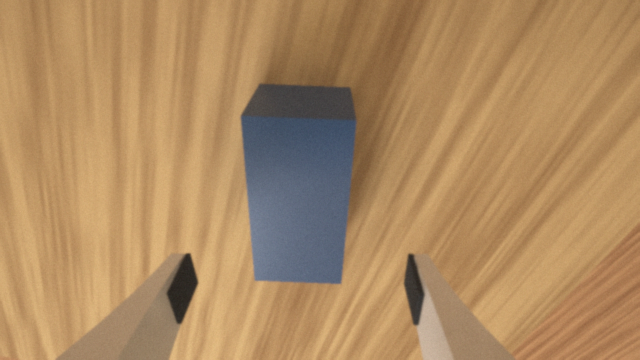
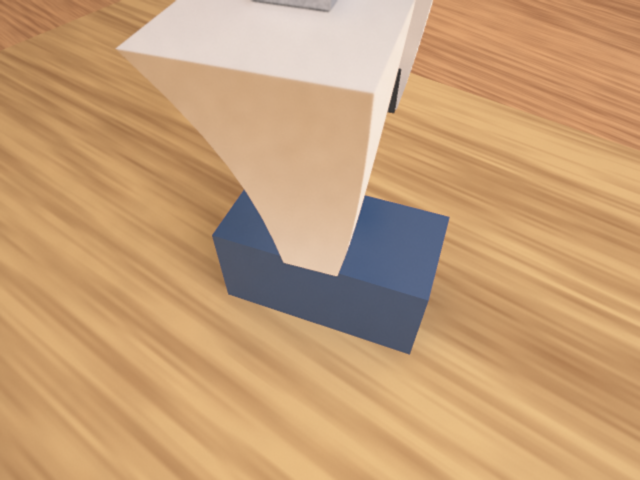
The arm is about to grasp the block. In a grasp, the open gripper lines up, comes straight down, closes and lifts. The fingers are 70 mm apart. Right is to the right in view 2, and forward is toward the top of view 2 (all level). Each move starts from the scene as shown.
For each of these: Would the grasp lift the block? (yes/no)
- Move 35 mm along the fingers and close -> yes
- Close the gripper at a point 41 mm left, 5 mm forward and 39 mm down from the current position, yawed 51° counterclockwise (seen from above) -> no
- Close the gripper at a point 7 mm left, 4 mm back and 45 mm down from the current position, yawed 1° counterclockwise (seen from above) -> yes
